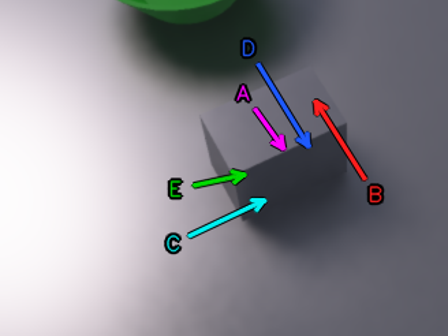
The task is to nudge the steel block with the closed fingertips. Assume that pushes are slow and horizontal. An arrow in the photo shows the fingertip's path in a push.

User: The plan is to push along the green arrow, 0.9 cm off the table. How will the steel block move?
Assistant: It slides along with almost no turn.
